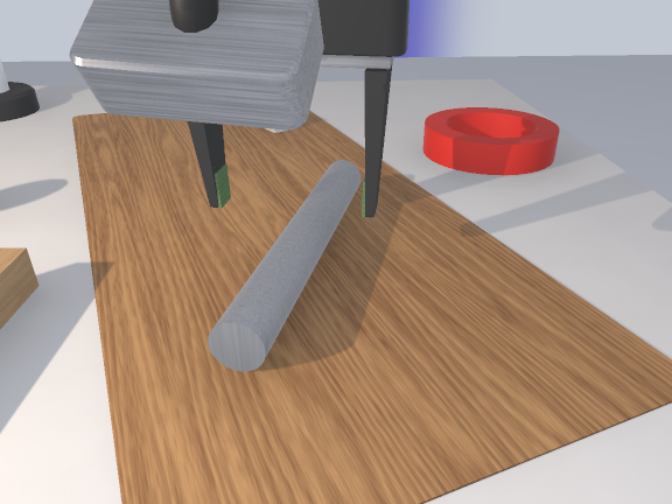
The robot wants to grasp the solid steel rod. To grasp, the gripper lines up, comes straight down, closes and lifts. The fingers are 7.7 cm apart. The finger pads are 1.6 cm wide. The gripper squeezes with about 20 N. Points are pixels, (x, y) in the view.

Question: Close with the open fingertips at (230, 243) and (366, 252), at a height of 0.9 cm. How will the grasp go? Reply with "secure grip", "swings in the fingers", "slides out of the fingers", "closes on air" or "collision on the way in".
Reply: secure grip
